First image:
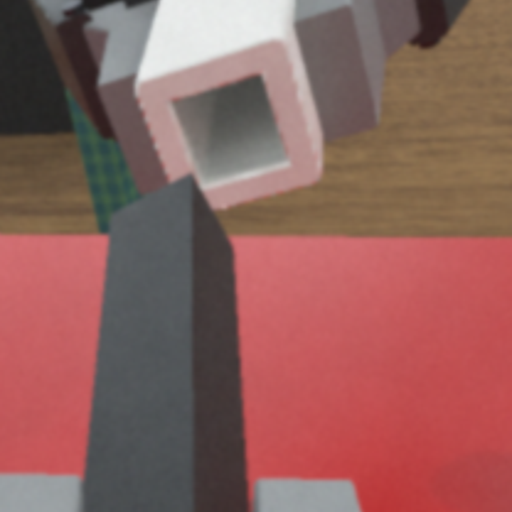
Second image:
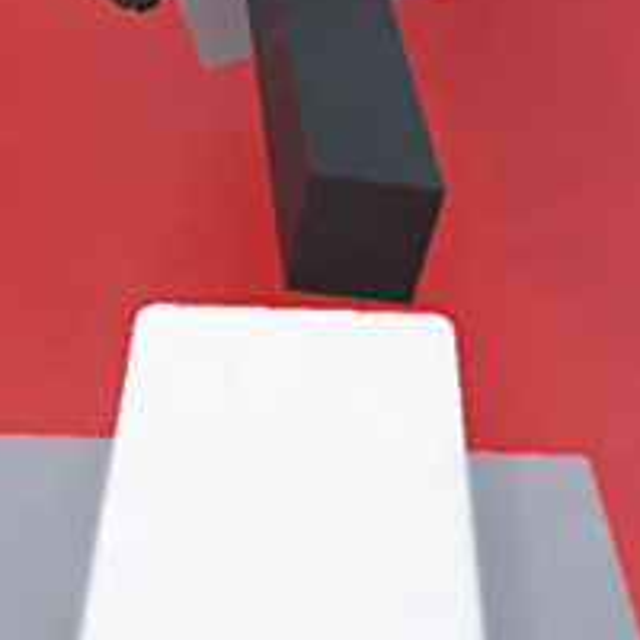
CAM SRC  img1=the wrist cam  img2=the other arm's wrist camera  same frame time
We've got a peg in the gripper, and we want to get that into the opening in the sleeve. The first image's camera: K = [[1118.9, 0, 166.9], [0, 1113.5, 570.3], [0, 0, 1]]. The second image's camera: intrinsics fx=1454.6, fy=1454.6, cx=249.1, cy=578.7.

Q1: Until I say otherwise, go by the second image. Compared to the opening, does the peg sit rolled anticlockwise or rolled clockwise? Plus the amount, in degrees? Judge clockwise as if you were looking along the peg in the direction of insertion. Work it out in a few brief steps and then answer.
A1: Across its leading end, its midline runs from (297, 233) to (428, 250)
Matched to the opening, that would run from (295, 243) to (430, 240)
So it's rolled about 9° anticlockwise
=> Anticlockwise, 9°
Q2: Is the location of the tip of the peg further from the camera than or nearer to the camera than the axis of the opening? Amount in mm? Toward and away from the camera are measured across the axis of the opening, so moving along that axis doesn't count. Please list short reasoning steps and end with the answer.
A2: The second image: leading end at (363, 242), opening at (290, 432)
The first image: leading end at (173, 231), opening at (229, 133)
Let g be the gap along the axis, d the offset away from the second image's camera, and s the offset to the right in the second image
s ≈ 6.6 mm
In the second image it looks 19.4 mm out along the axis: 0.63 g - 0.77 d + 0.03 s = 19.4
In the first image it looks 14.8 mm out along the axis: 0.43 g + 0.83 d + 0.36 s = 14.8
Solving: g = 29.9 mm, d = -0.5 mm
=> Nearer, 0.5 mm
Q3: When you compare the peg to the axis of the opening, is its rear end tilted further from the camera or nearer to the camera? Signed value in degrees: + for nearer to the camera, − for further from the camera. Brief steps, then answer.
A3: Leading end at (363, 242)
50 mm back along its center line: (318, 22)
If it were straight, that would be at (359, 25)
The difference has a component of 4.5 px nearer to the camera
At about 7.8 px/mm, that's 4.5 / 7.8 = 0.6 mm
Its rear end leans asin(0.6 / 50) = 1° that way, so its leading end points further from the camera
=> 1
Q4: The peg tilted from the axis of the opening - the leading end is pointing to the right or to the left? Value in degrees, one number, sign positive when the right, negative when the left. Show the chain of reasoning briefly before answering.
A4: Leading end at (363, 242)
50 mm back along its center line: (318, 22)
If it were straight, that would be at (359, 25)
The difference has a component of 41.3 px to the left
At about 8.0 px/mm, that's 41.3 / 8.0 = 5.2 mm
Its rear end leans asin(5.2 / 50) = 6° that way, so its leading end points to the right
=> 6
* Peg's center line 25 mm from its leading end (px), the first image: (171, 320)
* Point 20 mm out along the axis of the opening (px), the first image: (220, 192)
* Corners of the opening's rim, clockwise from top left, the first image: (170, 103), (261, 75), (287, 163), (200, 187)
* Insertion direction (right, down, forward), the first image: [0.11, -0.73, 0.68]
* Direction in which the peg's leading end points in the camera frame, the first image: [0.01, -0.70, 0.71]
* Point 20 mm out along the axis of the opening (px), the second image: (295, 300)
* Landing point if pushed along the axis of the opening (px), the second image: (366, 427)
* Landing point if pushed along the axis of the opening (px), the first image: (191, 140)
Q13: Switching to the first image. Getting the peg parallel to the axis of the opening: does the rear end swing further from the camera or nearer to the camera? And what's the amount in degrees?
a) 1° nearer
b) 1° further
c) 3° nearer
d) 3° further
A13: d
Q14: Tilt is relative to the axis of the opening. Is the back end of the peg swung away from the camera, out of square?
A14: No
